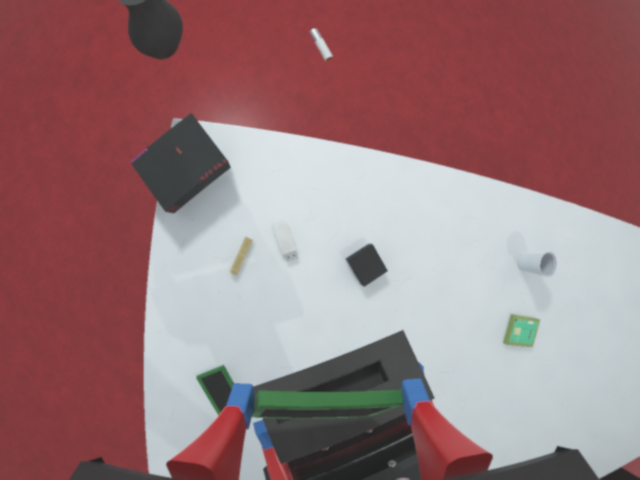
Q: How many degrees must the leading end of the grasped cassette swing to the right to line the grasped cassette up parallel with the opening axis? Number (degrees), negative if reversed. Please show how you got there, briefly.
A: Leading end at (311, 412)
30 mm back along its center line: (330, 402)
If it were straight, that would be at (315, 412)
The difference has a component of 14.4 px to the right
At about 2.62 px/mm, that's 14.4 / 2.62 = 5.5 mm
Its back end leans asin(5.5 / 30) = 11° that way, so its leading end points to the left
Answer: 11
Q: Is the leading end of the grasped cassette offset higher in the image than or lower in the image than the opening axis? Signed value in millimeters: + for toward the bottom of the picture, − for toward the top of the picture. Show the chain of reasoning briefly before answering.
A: Leading end at (311, 412), opening at (330, 392)
Gap along the axis ≈ 16.9 mm
Pushed straight in, it lands at (310, 412)
Its miss has a component of 20.0 px toward the bottom of the picture
Scale that way ≈ 1.89 px/mm
Offset = 20.0 / 1.89 = 10.6 mm
Answer: 10.6
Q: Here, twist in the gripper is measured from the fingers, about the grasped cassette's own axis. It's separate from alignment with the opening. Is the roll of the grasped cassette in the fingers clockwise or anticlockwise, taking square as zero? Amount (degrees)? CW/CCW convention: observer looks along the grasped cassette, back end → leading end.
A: 2° anticlockwise
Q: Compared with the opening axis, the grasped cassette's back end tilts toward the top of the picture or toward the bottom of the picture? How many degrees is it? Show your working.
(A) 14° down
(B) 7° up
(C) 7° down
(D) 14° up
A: Leading end at (311, 412)
30 mm back along its center line: (330, 402)
If it were straight, that would be at (315, 412)
The difference has a component of 9.4 px toward the top of the picture
At about 2.53 px/mm, that's 9.4 / 2.53 = 3.7 mm
Its back end leans asin(3.7 / 30) = 7° that way, so its leading end points toward the bottom of the picture
Answer: B
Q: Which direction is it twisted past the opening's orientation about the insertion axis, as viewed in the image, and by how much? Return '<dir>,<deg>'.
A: clockwise,20
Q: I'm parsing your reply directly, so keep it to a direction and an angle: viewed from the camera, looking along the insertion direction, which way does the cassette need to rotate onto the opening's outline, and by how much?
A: counterclockwise 20°
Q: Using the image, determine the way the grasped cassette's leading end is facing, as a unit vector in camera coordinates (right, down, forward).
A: [-0.27, 0.57, 0.78]
